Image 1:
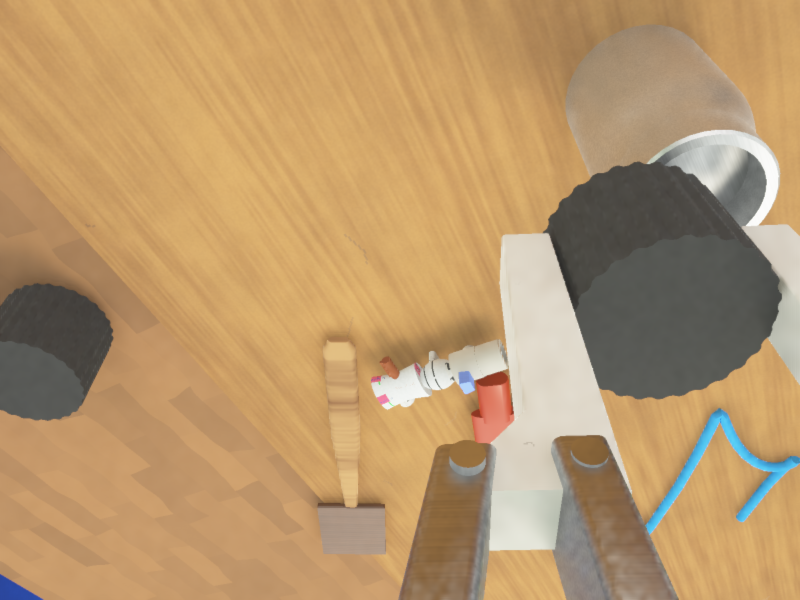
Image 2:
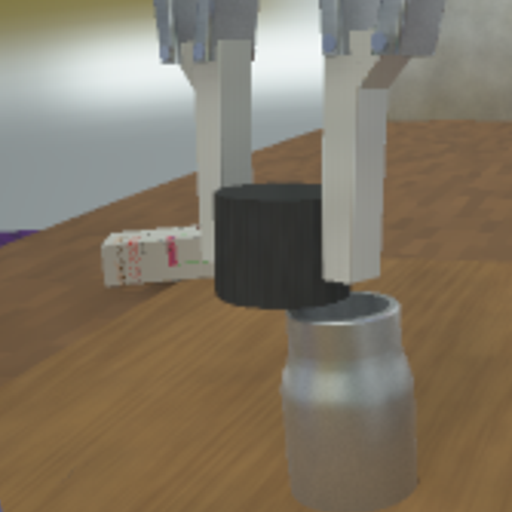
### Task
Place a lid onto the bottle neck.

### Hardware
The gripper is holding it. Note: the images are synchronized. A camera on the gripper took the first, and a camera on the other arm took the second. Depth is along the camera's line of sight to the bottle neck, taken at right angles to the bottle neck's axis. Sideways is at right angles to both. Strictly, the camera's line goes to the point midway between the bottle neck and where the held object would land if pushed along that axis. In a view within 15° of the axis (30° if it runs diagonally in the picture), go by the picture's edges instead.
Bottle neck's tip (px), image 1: [701, 200]
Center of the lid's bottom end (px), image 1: [627, 242]
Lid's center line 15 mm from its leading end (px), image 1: [650, 283]
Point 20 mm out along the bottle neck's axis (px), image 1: [738, 258]
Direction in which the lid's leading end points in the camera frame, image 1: [-0.01, -0.59, 0.81]
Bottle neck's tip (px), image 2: [342, 305]
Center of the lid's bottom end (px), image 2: [283, 292]
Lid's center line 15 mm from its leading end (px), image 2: [282, 238]
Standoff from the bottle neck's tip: 3.5 mm
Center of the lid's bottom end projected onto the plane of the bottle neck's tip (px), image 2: [284, 305]
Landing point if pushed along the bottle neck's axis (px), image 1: [623, 233]

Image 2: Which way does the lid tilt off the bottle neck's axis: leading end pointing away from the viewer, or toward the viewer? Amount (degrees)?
1.6° toward

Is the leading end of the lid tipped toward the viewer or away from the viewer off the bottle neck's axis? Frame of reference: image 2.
Toward

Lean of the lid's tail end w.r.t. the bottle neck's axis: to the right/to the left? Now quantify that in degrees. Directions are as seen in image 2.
3.5° right

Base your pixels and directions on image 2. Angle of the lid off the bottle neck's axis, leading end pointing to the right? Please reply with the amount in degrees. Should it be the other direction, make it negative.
-3.5

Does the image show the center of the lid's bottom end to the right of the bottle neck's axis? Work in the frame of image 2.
No

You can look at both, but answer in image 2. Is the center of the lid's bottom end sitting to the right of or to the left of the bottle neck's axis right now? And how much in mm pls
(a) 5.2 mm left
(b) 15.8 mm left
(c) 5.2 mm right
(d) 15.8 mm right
b

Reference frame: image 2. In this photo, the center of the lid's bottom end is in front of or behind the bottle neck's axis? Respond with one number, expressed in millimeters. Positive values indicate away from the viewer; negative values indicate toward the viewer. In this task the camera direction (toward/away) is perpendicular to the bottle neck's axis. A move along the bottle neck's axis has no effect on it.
4.5

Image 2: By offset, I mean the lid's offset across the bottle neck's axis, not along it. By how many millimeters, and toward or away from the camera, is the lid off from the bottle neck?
4.5 mm away from the camera.

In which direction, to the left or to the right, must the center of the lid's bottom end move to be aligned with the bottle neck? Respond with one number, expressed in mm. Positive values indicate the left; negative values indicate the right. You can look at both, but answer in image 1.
-16.4
